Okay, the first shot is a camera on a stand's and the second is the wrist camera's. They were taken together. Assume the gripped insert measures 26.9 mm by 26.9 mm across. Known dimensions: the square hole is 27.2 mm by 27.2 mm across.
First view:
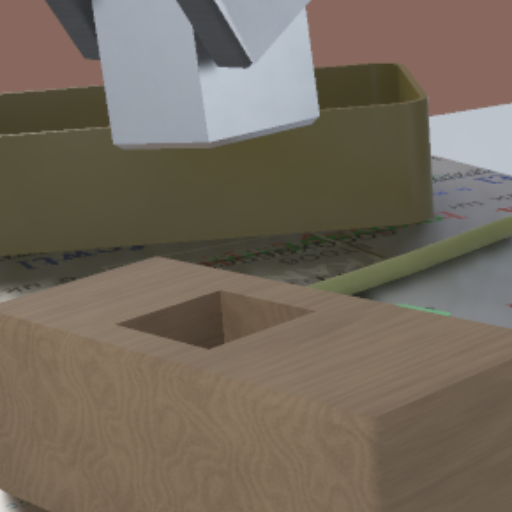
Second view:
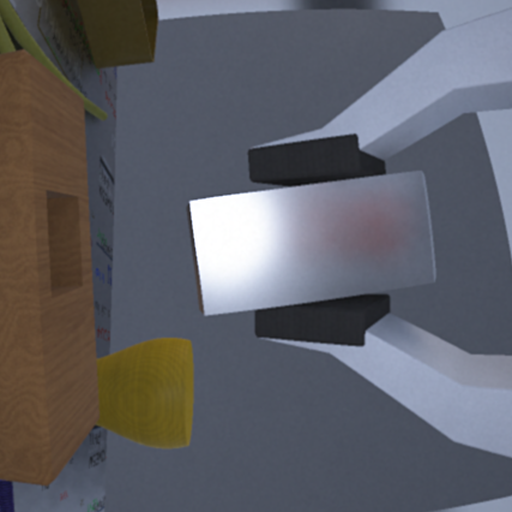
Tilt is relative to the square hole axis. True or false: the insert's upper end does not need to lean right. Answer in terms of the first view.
false
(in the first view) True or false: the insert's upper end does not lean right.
true
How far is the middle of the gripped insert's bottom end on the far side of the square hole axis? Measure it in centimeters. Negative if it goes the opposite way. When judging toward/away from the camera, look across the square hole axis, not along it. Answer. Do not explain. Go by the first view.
-0.39
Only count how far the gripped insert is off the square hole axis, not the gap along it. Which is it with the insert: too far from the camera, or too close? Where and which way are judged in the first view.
Too close to the camera, 3.9 mm.
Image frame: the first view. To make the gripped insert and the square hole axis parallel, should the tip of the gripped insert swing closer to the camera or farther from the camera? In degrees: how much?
4° farther
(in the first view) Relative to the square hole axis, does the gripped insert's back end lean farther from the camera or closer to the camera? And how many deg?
4° farther
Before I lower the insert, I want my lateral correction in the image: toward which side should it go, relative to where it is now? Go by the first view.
The left.
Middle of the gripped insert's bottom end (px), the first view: (216, 136)
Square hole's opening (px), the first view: (214, 317)
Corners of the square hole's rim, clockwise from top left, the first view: (114, 324), (220, 290), (316, 311), (208, 349)
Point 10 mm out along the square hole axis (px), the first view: (210, 267)
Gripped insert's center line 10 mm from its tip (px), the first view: (209, 82)
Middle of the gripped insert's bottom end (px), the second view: (195, 256)
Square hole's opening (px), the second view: (66, 242)
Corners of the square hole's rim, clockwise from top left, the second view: (46, 189), (78, 196), (82, 286), (51, 298)
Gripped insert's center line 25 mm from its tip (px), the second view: (290, 243)
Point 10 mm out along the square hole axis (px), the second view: (101, 241)
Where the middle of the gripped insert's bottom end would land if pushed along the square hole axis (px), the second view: (67, 261)
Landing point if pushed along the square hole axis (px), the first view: (232, 322)
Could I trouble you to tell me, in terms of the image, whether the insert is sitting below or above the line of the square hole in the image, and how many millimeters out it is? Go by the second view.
Below, 5.1 mm
